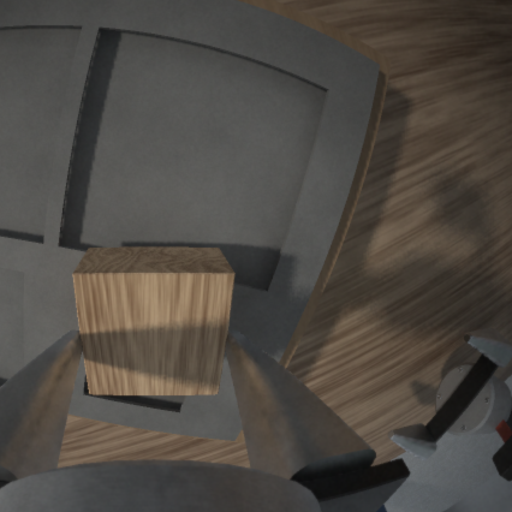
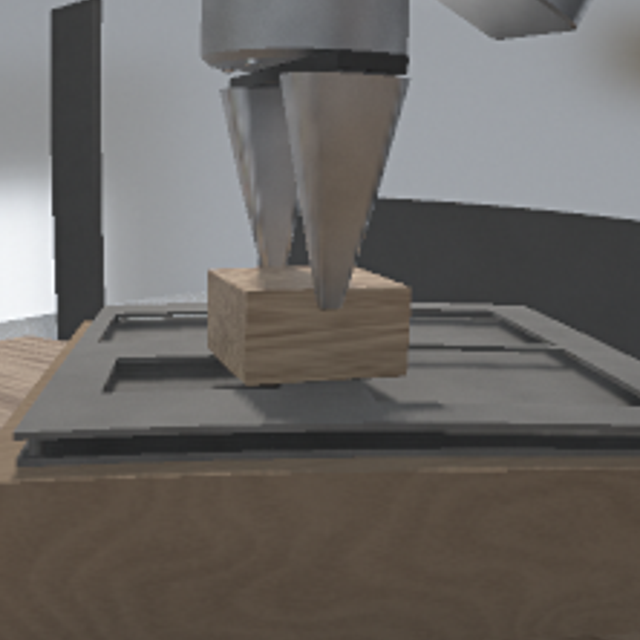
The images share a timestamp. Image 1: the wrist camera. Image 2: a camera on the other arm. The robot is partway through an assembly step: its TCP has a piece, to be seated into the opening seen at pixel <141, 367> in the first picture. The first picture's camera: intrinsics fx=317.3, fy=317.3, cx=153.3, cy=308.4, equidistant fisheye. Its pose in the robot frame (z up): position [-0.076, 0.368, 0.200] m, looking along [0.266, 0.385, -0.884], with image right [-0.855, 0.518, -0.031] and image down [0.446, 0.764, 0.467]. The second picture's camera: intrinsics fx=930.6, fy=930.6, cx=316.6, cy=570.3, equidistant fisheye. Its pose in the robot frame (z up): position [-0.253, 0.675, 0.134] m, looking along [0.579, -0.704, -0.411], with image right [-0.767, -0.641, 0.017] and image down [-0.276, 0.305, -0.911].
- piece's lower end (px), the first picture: (153, 305)
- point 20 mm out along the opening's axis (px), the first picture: (138, 392)
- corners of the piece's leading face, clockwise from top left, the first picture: (88, 247), (218, 247), (208, 353), (99, 353)
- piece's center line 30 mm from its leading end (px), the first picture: (153, 340)
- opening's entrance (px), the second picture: (192, 371)
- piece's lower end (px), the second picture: (302, 362)
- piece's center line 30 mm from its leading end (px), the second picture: (303, 280)
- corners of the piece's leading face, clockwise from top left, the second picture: (207, 350), (348, 342), (406, 376), (245, 386)
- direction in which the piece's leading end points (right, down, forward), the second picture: [-0.02, 0.90, 0.44]
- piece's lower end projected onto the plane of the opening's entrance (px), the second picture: (302, 368)
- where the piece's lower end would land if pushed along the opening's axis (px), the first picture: (153, 302)

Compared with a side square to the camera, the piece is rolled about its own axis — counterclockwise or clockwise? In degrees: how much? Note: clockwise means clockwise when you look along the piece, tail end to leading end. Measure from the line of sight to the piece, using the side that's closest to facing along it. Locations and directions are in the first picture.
0°

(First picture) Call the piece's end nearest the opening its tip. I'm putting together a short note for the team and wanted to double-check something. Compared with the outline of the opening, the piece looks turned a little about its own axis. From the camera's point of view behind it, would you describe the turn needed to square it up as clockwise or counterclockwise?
Clockwise

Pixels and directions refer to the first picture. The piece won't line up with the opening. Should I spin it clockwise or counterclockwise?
Spin it 12° clockwise.

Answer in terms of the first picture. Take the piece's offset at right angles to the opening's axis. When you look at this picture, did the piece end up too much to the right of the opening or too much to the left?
right

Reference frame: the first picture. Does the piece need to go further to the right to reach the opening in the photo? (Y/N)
N

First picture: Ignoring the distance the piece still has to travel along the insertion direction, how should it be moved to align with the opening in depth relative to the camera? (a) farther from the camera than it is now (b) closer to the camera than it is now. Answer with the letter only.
a

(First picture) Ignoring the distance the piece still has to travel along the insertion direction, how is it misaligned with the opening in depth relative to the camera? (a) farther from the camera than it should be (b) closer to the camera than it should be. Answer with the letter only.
b

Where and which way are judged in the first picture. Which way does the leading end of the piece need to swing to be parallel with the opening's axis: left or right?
right

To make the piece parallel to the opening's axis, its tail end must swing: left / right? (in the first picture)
left

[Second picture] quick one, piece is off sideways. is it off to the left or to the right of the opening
to the right

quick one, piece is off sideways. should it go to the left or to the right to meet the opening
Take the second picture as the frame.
to the left
